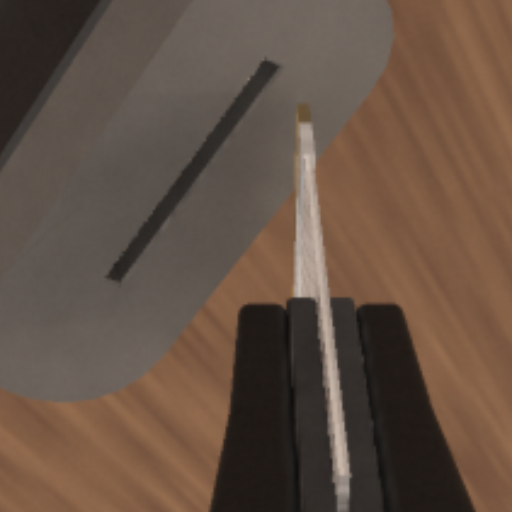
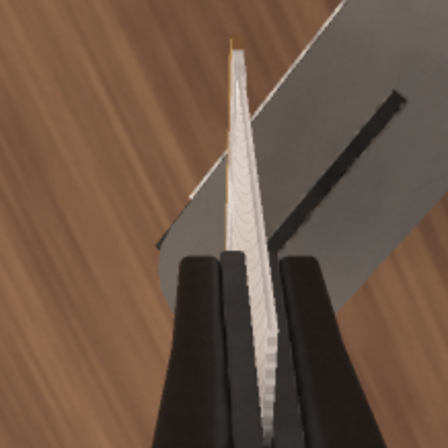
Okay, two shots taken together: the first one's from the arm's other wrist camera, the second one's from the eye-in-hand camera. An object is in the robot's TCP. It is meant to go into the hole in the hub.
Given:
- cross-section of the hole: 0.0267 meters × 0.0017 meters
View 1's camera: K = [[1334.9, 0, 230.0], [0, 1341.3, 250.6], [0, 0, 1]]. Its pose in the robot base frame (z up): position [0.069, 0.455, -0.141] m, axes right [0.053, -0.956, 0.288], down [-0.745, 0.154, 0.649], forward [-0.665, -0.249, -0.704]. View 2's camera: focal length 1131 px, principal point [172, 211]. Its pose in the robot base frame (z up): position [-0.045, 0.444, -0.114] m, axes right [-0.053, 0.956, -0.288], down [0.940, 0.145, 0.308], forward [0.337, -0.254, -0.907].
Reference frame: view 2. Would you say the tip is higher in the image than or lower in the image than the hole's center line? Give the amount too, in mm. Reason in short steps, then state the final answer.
Tip at [232, 150], hole at [322, 188]
Gap along the axis ≈ 4.7 mm
Pushed straight in, it lands at [242, 139]
Its miss has a component of 42.9 px up in the image
Scale that way ≈ 8.77 px/mm
Offset = 42.9 / 8.77 = 4.9 mm
=> 4.9 mm higher
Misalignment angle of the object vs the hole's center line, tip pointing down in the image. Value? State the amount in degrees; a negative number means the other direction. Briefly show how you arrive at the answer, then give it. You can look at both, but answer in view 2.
Tip at [232, 150]
10 mm back along its center line: [236, 197]
If it were straight, that would be at [207, 176]
The difference has a component of 20.1 px down in the image
At about 9.7 px/mm, that's 20.1 / 9.7 = 2.1 mm
Its rear end leans asin(2.1 / 10) = 12° that way, so its tip points up in the image
=> -12
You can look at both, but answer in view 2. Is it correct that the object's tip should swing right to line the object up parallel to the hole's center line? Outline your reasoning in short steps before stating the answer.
Tip at [232, 150]
10 mm back along its center line: [236, 197]
If it were straight, that would be at [207, 176]
The difference has a component of 27.9 px right
At about 9.9 px/mm, that's 27.9 / 9.9 = 2.8 mm
Its rear end leans asin(2.8 / 10) = 16° that way, so its tip points left
=> yes
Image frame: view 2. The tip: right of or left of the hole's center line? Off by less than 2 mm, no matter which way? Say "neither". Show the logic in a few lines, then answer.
Tip at [232, 150], hole at [322, 188]
Gap along the axis ≈ 4.7 mm
Pushed straight in, it lands at [242, 139]
Its miss has a component of 81.4 px left
Scale that way ≈ 9.02 px/mm
Offset = 81.4 / 9.02 = 9.0 mm
=> left
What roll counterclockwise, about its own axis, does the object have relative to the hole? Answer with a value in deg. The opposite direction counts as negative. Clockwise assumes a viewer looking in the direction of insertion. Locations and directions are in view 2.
34
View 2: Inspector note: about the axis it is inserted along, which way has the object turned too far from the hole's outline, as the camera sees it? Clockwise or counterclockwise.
counterclockwise
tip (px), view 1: [299, 233]
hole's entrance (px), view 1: [189, 178]
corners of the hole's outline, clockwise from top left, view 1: [265, 61], [281, 67], [120, 284], [105, 279]
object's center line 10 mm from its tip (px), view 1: [304, 291]
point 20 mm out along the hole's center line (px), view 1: [256, 331]
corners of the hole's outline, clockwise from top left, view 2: [394, 90], [407, 100], [256, 278], [244, 268]
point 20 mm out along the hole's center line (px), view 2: [286, 250]
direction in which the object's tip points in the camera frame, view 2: [0.00, -0.51, 0.86]
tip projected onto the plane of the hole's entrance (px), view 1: [282, 200]
